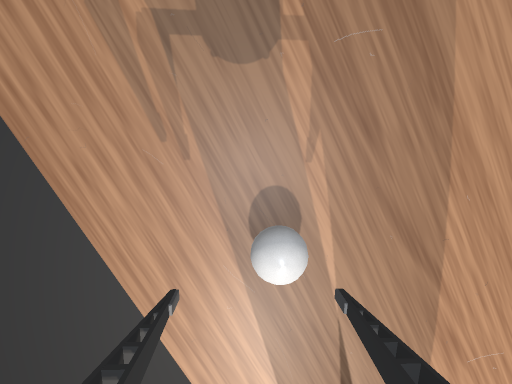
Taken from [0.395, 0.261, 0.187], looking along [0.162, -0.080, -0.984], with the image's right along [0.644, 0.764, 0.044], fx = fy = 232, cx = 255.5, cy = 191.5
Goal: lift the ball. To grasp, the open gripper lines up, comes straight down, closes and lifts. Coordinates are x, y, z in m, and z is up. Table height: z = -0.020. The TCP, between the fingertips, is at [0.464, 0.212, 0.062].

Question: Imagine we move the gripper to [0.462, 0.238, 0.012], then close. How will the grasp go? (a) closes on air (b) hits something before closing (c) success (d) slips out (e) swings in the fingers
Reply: d
